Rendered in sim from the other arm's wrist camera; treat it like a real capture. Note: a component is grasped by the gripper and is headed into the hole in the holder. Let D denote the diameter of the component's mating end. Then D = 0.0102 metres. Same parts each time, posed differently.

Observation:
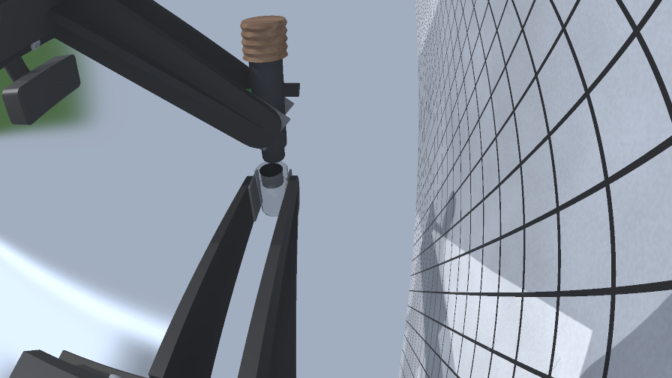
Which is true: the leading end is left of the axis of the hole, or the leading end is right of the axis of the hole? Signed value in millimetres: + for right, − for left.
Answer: 2

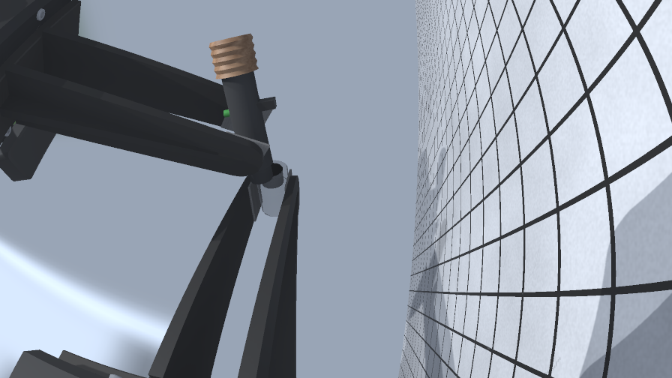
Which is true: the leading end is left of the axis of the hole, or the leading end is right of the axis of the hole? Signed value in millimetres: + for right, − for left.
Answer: -5

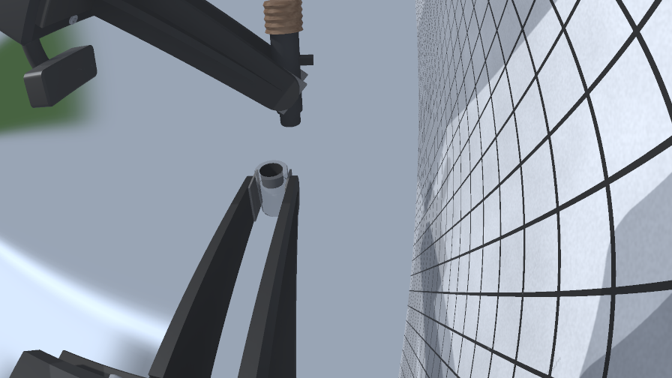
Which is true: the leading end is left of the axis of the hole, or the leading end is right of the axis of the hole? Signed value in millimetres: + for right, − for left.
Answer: 12

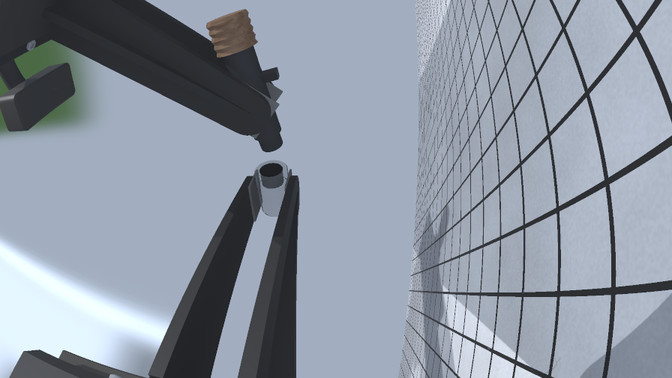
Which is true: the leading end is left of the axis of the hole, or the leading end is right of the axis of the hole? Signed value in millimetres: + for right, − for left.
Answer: 2

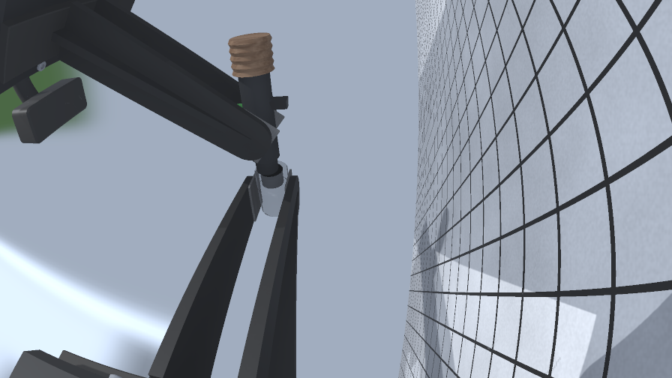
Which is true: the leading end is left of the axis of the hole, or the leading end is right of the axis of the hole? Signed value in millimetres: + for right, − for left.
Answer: -1

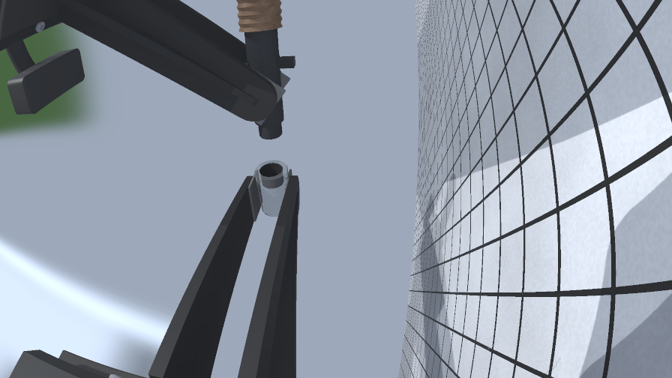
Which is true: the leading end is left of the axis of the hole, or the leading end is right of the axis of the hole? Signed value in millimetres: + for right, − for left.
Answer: 2

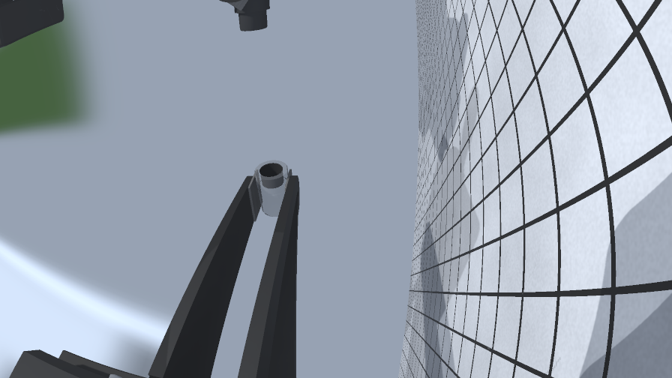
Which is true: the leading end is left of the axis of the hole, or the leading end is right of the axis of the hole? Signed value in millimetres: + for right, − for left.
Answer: 0
